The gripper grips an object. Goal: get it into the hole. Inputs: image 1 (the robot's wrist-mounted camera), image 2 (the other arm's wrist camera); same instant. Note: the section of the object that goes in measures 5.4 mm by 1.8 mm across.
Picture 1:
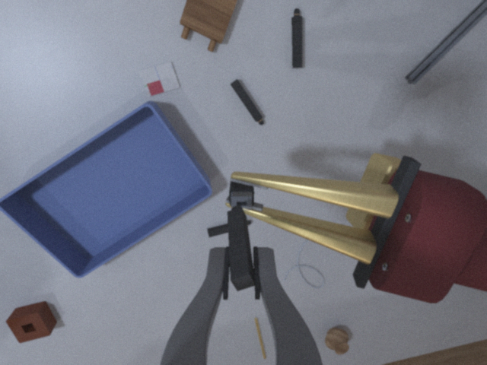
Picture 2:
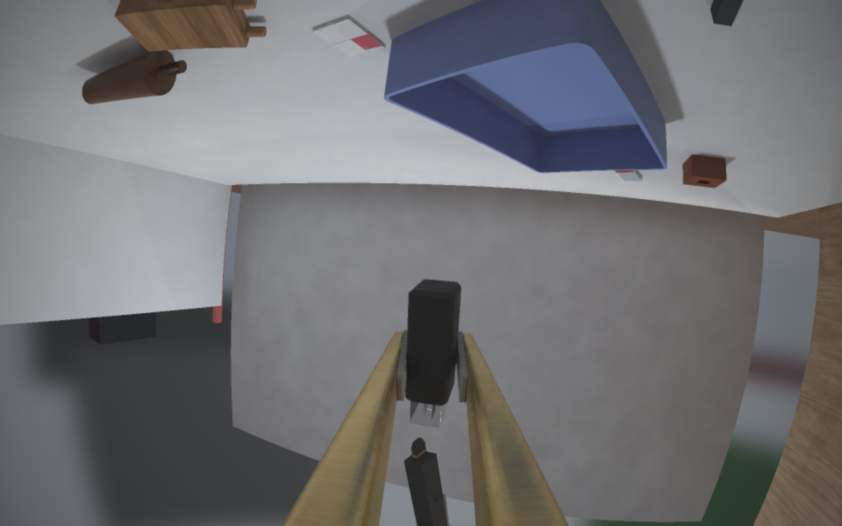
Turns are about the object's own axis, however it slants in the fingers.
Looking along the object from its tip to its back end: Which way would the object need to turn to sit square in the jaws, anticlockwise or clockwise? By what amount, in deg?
Anticlockwise, 21.6 degrees

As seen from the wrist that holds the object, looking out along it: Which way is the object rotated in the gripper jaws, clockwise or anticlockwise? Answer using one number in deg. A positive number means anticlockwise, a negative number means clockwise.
+21.6
